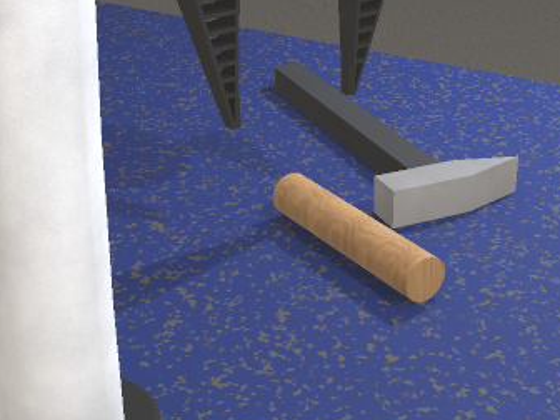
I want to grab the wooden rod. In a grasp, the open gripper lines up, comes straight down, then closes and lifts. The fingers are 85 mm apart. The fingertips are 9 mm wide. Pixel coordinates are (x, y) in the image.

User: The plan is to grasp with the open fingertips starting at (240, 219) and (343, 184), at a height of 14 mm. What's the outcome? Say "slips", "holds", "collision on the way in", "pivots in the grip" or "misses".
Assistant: holds
